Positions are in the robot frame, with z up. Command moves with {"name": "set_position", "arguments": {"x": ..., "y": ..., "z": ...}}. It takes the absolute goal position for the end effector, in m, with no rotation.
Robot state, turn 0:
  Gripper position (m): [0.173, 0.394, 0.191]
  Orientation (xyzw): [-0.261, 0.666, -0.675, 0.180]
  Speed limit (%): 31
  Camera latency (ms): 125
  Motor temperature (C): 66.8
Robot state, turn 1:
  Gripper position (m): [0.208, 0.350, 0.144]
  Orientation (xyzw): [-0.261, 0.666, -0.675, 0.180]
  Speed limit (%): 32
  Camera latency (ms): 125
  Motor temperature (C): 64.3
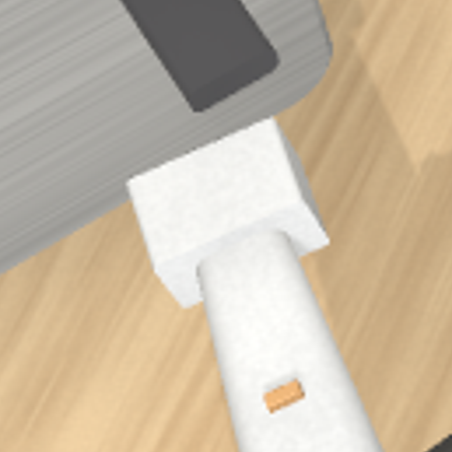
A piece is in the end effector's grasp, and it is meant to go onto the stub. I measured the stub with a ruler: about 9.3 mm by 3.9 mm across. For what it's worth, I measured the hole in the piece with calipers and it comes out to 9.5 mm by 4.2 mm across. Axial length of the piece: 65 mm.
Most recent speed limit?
32%

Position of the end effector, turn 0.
[0.173, 0.394, 0.191]

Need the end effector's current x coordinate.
0.208 m
